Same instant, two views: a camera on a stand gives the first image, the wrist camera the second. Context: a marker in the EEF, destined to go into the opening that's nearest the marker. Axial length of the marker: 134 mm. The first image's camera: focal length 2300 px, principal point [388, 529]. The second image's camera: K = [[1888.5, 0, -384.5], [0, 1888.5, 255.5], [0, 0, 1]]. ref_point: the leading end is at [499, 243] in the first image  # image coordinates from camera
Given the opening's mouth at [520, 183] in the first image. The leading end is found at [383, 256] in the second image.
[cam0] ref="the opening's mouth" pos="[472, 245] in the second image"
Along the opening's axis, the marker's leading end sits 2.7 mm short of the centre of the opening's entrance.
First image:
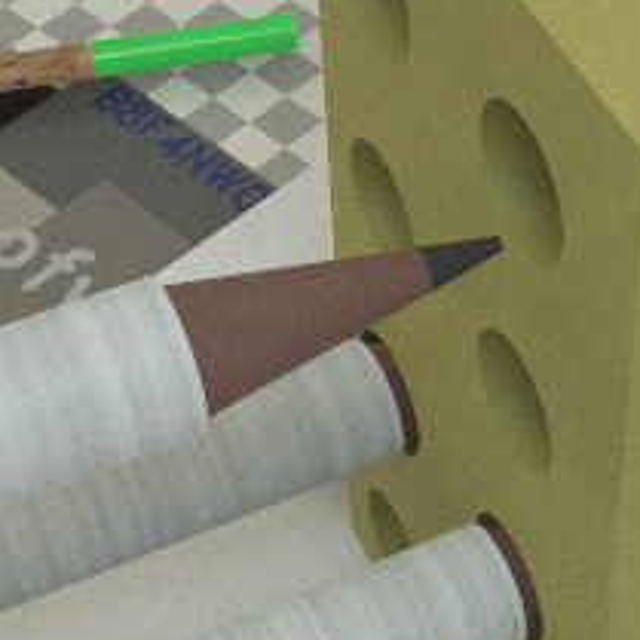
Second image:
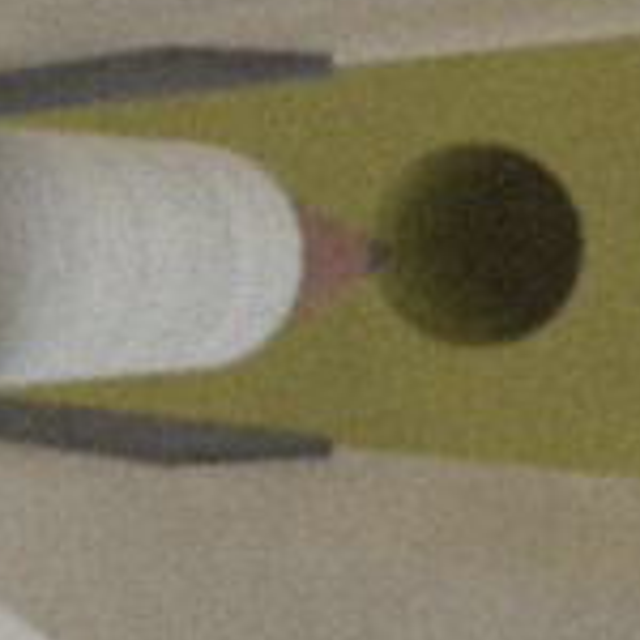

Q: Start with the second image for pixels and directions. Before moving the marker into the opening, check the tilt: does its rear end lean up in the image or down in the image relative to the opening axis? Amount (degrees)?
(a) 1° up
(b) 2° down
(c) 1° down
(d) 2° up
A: d

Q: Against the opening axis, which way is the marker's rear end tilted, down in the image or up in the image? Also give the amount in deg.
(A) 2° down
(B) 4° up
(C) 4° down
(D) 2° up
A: D

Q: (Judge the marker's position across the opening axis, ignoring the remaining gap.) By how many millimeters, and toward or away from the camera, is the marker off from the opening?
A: 6.7 mm away from the camera.

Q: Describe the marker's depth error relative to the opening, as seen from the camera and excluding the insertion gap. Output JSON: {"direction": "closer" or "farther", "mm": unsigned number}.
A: {"direction": "farther", "mm": 6.7}

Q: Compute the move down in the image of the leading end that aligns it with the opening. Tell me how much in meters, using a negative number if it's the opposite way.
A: -0.0003

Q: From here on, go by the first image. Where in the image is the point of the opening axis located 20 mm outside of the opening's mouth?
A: [343, 248]

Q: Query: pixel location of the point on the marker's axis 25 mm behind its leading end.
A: [277, 320]

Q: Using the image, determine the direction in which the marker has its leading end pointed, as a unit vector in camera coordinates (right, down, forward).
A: [0.91, -0.34, 0.23]

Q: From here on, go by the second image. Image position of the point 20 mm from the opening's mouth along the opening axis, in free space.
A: [381, 252]

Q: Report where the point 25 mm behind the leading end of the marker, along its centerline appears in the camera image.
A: [257, 256]

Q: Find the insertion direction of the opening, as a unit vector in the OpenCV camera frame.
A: [0.69, -0.03, 0.72]

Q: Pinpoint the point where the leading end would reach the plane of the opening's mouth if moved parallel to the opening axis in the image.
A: [395, 255]

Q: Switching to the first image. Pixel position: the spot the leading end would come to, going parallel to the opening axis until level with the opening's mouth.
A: [523, 234]

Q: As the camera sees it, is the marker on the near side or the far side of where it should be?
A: the far side

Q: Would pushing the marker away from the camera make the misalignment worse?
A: Yes
